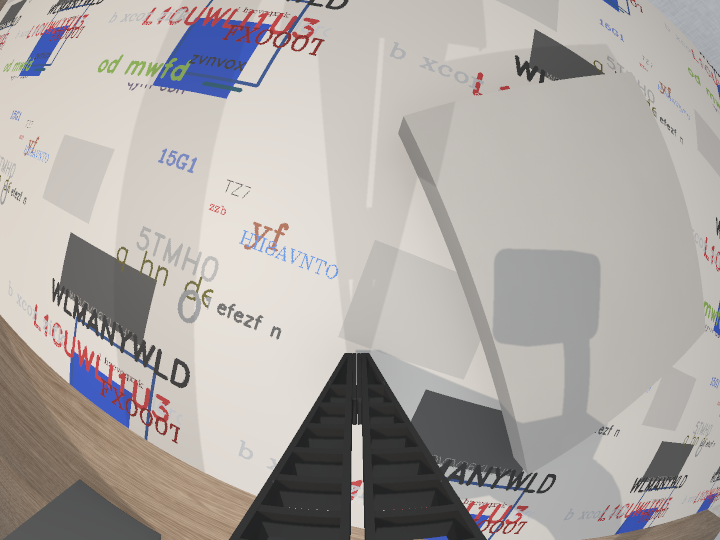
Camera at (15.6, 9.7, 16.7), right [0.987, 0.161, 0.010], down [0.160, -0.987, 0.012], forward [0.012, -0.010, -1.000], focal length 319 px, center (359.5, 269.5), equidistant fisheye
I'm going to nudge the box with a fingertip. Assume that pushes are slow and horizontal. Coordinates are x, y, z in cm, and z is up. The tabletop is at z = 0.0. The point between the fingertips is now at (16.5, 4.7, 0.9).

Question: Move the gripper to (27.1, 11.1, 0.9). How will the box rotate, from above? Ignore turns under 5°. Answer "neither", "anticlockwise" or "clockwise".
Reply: neither
